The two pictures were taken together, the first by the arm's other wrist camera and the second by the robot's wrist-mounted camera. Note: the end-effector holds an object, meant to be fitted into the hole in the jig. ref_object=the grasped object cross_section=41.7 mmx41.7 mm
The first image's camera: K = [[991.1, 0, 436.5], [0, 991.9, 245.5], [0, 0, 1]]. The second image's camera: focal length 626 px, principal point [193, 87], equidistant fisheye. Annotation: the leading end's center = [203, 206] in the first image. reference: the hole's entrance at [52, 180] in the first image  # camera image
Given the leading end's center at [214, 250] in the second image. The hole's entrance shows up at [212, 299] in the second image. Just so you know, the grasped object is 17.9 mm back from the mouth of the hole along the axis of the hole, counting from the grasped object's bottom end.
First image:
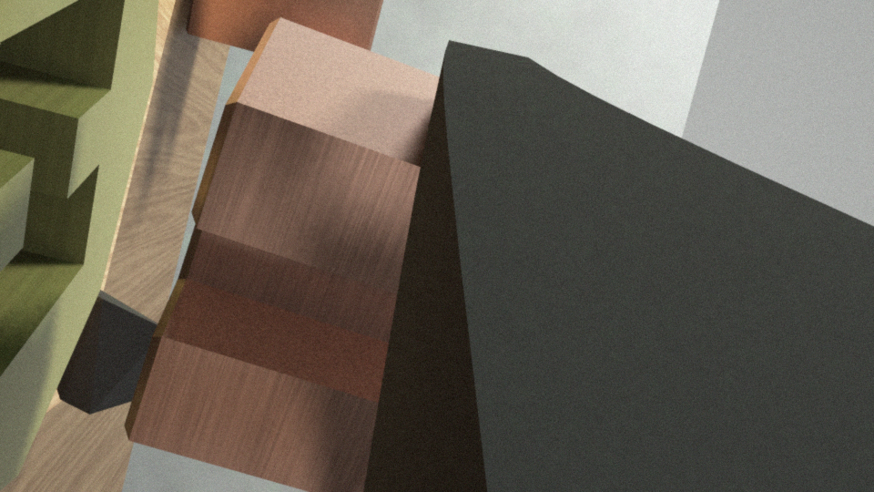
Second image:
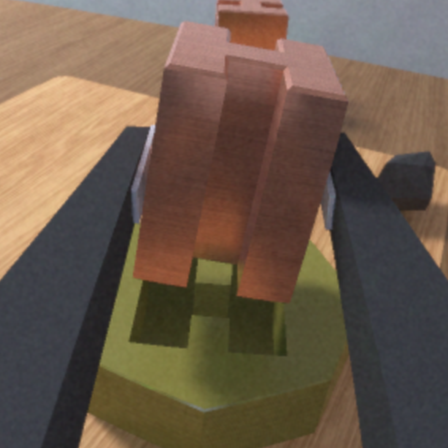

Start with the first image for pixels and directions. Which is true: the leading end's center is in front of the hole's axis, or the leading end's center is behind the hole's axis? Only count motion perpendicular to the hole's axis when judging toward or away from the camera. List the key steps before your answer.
The first image: leading end at [203, 206], hole at [52, 180]
The second image: leading end at [214, 250], hole at [212, 299]
Let g be the gap along the axis, d the offset away from the first image's camera, and s the offset downward in the first image
s ≈ -1.3 mm
In the first image it looks 17.6 mm out along the axis: 0.97 g + 0.25 d = 17.6
In the second image it looks 14.5 mm out along the axis: 0.76 g + 0.6 d - 0.25 s = 14.5
Solving: g = 17.9 mm, d = 1.0 mm
Answer: behind
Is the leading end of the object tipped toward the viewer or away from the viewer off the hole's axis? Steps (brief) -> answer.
If it were straight, the object would be seen about 84° from end-on
It's seen about 87° from end-on
Its rear end leans 87 - 84 = 3° away from the viewer, so its leading end points toward the viewer
Answer: toward
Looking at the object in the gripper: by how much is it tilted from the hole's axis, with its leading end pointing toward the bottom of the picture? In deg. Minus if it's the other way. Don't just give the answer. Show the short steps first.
Leading end at [203, 206]
20 mm back along its center line: [356, 257]
If it were straight, that would be at [360, 245]
The difference has a component of 12.4 px toward the bottom of the picture
At about 7.91 px/mm, that's 12.4 / 7.91 = 1.6 mm
Its rear end leans asin(1.6 / 20) = 5° that way, so its leading end points toward the top of the picture
Answer: -5
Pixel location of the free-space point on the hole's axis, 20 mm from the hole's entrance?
[216, 221]
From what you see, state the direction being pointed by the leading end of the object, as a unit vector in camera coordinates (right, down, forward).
[-0.93, -0.32, -0.19]
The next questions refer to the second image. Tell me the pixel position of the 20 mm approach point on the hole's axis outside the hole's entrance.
[217, 247]
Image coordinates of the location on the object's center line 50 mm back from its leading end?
[248, 90]
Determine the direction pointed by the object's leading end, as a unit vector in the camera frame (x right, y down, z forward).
[-0.16, 0.93, 0.34]
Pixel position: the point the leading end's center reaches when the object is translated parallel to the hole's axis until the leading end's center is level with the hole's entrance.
[209, 296]
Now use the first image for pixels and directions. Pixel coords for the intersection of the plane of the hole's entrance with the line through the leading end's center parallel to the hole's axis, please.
[57, 169]
